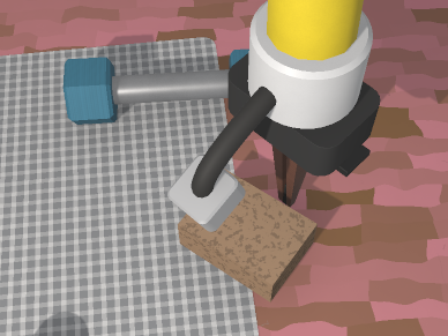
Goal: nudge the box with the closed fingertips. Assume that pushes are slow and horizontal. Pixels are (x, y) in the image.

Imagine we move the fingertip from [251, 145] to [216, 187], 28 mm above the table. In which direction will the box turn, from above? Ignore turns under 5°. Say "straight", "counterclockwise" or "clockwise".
counterclockwise
